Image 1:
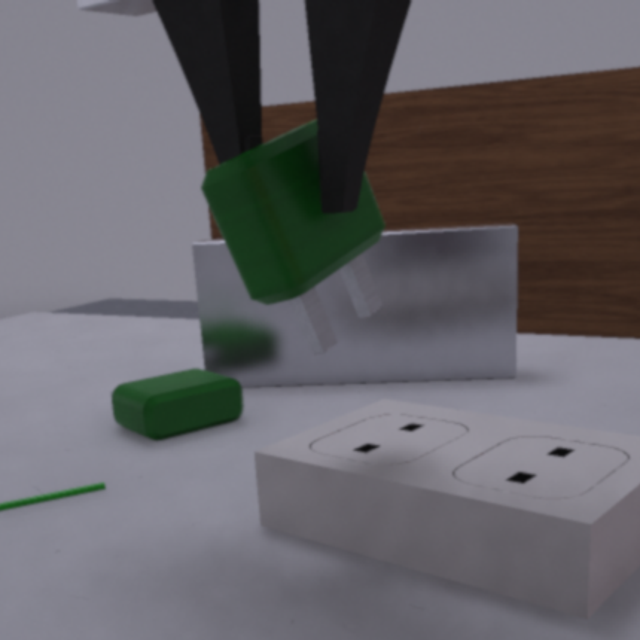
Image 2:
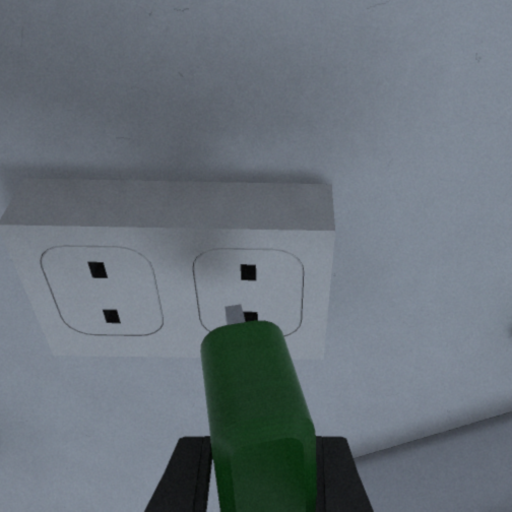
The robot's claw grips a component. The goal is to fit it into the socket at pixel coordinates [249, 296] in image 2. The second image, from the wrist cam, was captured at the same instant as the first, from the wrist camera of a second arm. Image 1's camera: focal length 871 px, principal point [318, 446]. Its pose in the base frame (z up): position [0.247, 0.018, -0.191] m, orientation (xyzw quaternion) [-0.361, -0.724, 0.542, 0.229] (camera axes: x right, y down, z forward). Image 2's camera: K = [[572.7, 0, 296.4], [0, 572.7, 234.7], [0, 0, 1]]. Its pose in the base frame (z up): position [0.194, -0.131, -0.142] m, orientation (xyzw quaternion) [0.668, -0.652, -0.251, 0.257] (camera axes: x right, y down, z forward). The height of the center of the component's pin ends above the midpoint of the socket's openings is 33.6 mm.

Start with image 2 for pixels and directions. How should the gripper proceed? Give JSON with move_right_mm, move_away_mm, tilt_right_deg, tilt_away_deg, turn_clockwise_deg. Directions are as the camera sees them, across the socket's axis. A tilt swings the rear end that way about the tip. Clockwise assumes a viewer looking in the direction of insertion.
{"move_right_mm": 2.2, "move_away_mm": 17.0, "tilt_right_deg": -11, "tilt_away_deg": 16, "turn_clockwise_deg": 1}
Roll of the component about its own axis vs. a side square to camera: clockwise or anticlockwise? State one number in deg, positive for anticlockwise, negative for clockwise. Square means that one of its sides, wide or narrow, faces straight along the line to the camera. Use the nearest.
-5.0
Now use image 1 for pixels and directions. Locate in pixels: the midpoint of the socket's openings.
[389, 437]
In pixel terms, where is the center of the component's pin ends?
[349, 330]
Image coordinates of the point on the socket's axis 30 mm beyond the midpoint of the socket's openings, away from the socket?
[386, 332]
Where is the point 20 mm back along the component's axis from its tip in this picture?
[319, 257]
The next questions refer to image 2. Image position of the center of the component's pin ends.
[237, 349]
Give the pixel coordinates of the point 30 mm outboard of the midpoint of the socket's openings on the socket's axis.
[243, 376]
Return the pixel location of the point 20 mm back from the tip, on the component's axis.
[248, 404]
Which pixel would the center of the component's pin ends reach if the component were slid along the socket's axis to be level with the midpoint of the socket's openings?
[245, 258]
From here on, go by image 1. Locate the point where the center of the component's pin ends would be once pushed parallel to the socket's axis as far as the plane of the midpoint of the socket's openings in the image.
[355, 454]
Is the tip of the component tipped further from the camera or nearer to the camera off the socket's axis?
further
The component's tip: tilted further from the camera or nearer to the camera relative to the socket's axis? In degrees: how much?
4.8 deg further
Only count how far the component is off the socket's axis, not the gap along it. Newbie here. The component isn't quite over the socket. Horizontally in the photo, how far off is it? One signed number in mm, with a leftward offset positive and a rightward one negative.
+10 mm
